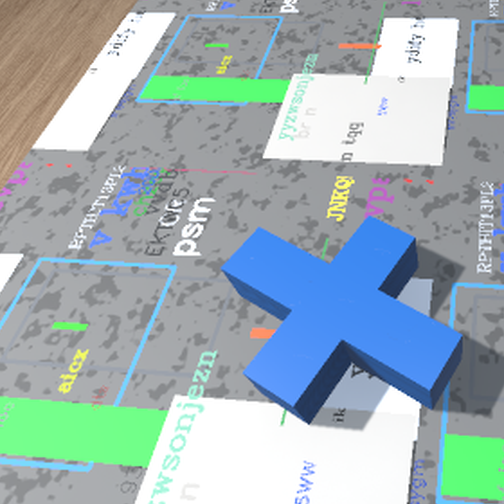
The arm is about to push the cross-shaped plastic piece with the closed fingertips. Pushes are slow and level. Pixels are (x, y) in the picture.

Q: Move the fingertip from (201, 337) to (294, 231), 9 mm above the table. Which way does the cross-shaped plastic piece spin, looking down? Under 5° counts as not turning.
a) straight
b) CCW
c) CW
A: c
